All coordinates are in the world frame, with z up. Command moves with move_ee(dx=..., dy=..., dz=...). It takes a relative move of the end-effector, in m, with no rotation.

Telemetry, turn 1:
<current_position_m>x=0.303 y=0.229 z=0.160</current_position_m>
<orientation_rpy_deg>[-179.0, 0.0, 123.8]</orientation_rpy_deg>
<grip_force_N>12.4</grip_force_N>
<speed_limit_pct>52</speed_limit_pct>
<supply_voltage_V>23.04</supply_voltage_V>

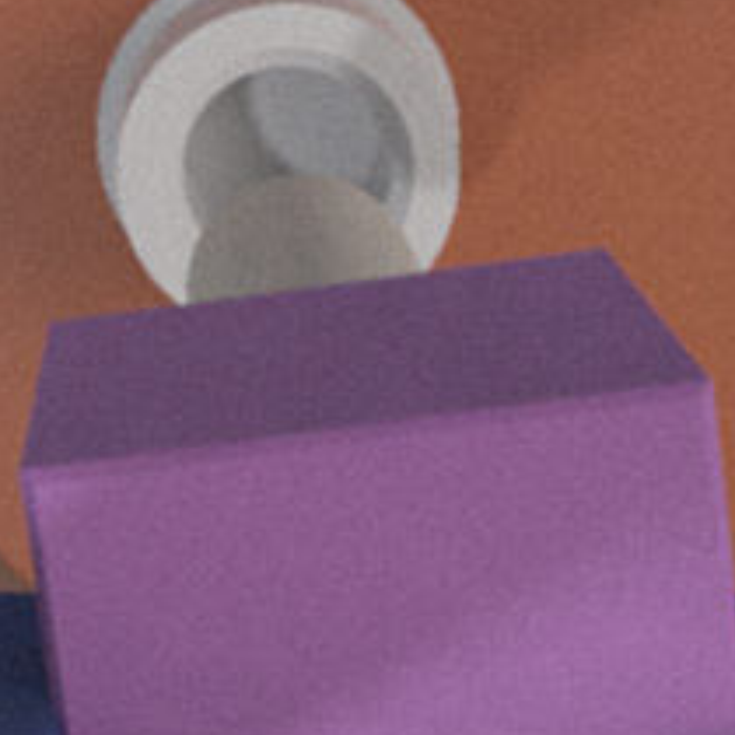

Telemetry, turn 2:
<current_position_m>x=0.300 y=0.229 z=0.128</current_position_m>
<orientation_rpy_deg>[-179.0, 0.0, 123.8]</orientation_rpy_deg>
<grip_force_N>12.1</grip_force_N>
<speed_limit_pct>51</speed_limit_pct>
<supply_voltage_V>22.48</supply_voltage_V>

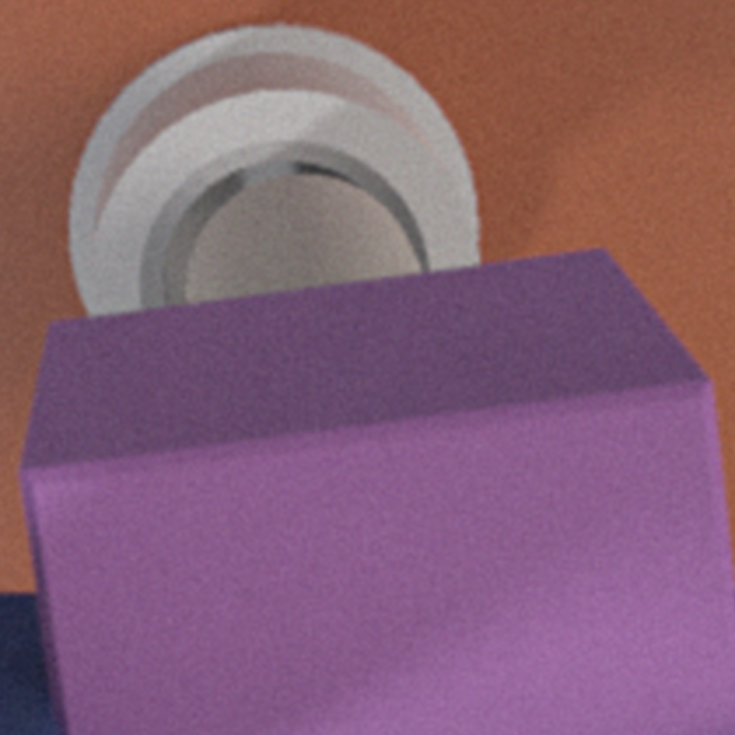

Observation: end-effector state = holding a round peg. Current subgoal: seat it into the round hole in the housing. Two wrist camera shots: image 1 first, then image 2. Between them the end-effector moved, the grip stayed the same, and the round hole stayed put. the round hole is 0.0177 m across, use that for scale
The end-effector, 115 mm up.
move_ee(dx=0.000, dy=0.000, dz=0.115)
